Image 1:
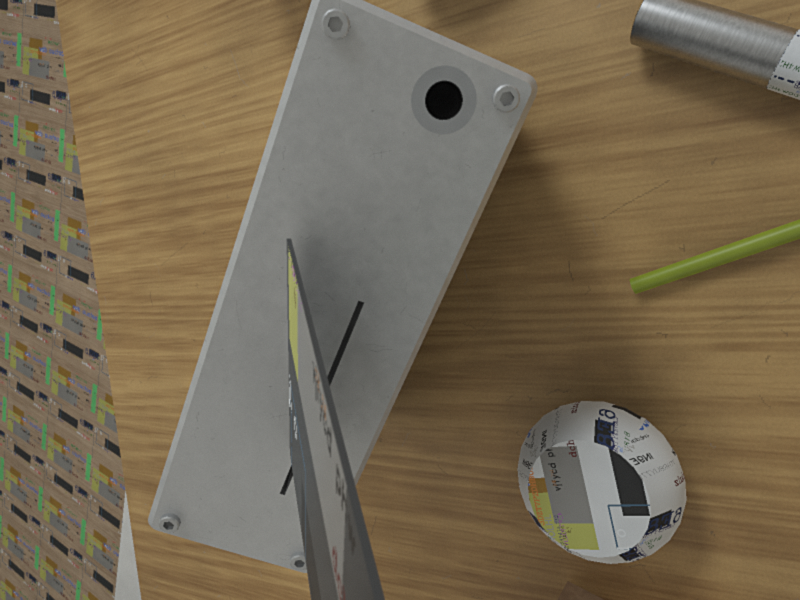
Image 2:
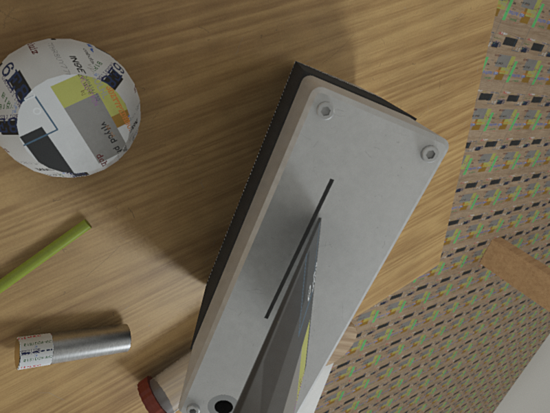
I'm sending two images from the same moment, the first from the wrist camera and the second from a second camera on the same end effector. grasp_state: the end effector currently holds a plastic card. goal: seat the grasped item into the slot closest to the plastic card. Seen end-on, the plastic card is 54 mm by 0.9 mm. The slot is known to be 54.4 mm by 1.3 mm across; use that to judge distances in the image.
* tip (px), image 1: x=290, y=355
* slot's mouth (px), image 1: x=319, y=404
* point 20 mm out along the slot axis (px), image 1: x=308, y=458
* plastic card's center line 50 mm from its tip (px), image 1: x=324, y=541
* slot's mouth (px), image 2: x=296, y=253
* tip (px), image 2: x=312, y=295
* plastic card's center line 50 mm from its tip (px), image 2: x=279, y=400
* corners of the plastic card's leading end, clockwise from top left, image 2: x=318, y=221, x=321, y=221, x=306, y=361, x=304, y=361
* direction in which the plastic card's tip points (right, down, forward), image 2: [0.22, -0.26, 0.94]
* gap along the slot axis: 3 mm
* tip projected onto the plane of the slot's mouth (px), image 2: x=311, y=290
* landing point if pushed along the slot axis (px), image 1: x=292, y=349

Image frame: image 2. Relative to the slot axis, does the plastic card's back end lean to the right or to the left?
left

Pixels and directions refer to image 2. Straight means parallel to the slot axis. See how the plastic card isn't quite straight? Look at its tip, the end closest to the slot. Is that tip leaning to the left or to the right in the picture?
Right

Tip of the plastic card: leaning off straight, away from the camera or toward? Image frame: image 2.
Away

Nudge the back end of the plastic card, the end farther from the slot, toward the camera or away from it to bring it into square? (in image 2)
Away from it

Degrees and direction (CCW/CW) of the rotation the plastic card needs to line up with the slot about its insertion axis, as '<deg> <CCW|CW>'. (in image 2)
19 CW

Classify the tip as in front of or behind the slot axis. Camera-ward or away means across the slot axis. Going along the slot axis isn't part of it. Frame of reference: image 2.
behind

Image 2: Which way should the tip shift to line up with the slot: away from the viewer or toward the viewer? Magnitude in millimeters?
toward, 15 mm

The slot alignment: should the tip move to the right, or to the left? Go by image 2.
left

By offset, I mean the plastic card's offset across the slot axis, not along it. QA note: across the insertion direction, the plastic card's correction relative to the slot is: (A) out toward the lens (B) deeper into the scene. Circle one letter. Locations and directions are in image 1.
B

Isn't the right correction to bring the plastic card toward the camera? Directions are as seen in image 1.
No

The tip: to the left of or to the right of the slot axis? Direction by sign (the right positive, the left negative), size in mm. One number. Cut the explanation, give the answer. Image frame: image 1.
-9

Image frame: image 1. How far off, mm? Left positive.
9 mm

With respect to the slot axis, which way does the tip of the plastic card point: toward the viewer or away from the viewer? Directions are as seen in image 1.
toward

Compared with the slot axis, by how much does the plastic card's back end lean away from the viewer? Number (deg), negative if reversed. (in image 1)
3
